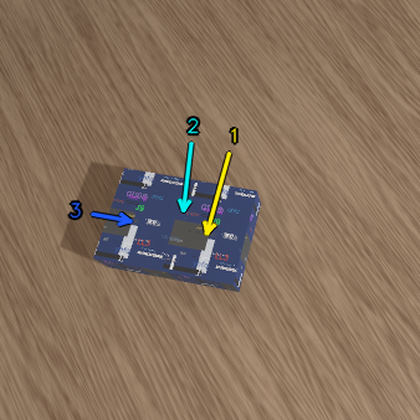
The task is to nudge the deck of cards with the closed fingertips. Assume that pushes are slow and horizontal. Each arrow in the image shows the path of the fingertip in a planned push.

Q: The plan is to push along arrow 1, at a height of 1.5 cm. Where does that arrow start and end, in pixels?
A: From (229, 153) to (206, 233)

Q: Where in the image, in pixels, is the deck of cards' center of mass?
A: (181, 229)

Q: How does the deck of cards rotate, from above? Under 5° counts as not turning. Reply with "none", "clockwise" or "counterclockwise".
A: clockwise
